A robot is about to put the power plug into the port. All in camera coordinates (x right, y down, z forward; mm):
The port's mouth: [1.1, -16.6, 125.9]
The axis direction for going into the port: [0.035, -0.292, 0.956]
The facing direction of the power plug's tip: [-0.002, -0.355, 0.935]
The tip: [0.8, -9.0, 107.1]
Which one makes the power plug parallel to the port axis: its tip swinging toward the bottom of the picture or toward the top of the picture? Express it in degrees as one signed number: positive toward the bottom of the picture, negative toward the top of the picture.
3.8
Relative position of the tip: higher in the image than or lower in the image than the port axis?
Lower
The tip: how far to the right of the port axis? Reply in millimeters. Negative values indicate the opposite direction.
0
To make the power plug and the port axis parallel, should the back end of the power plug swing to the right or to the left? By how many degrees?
Left, 2.1°
